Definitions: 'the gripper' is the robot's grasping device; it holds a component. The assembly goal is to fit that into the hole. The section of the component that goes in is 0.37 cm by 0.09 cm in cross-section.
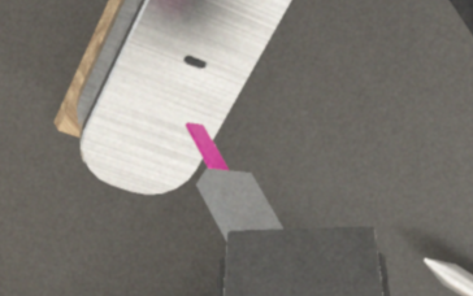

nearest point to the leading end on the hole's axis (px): (213, 127)
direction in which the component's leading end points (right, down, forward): [-0.41, -0.77, 0.48]
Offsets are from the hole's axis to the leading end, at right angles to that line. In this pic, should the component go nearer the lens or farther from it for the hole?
Farther
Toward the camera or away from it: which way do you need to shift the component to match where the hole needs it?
Away
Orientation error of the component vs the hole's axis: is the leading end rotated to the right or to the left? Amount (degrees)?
left, 11°
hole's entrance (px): (195, 62)
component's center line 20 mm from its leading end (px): (244, 216)
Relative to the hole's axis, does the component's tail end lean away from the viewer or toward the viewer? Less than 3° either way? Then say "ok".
away
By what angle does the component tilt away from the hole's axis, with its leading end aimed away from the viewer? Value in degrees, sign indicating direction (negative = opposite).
-17
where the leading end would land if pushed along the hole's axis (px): (177, 60)
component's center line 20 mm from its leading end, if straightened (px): (213, 198)
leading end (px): (194, 125)
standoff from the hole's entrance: 21.3 mm
